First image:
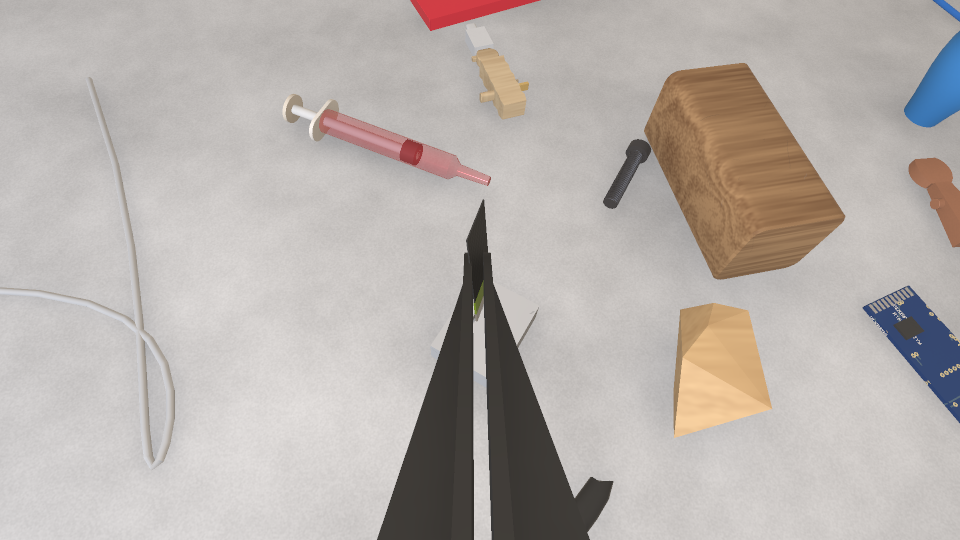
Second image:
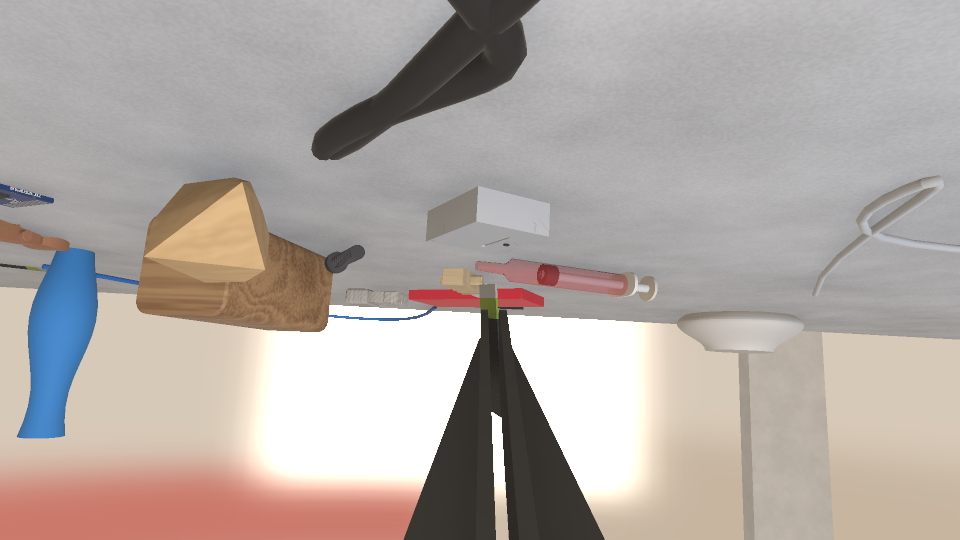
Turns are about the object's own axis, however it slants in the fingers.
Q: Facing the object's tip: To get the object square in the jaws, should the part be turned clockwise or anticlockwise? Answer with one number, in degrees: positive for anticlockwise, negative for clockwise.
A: -18

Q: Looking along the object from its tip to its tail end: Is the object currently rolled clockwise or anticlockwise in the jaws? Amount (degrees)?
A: Anticlockwise, 18 deg

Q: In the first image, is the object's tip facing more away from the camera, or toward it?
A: Away
